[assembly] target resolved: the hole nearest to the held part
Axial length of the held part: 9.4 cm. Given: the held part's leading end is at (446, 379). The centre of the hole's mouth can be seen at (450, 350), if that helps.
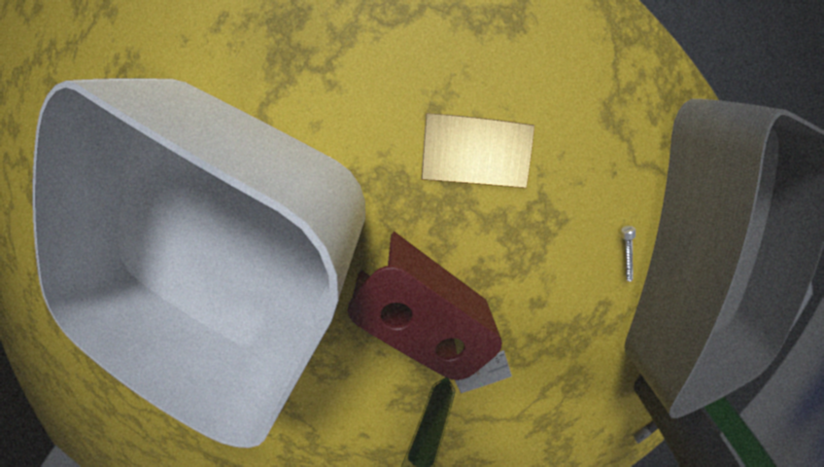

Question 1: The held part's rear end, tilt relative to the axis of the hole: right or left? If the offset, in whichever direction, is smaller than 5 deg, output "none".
left

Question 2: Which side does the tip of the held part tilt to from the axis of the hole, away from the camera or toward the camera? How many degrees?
away, 16 deg

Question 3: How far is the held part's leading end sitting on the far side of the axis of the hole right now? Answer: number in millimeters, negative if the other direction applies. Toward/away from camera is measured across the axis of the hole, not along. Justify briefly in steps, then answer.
Tip at (446, 379), hole at (450, 350)
Gap along the axis ≈ 16.7 mm
Pushed straight in, it lands at (443, 355)
Its miss has a component of 4.6 px away from the camera
Scale that way ≈ 1.44 px/mm
Offset = 4.6 / 1.44 = 3.2 mm
So: 3.2

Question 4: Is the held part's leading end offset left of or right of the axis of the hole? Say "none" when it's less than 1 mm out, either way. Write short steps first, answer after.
Tip at (446, 379), hole at (450, 350)
Gap along the axis ≈ 16.7 mm
Pushed straight in, it lands at (443, 355)
Its miss has a component of 7.9 px left
Scale that way ≈ 2.0 px/mm
Offset = 7.9 / 2.0 = 4.0 mm
So: left
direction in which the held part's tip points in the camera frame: [0.27, -0.12, 0.96]
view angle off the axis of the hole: 42 deg
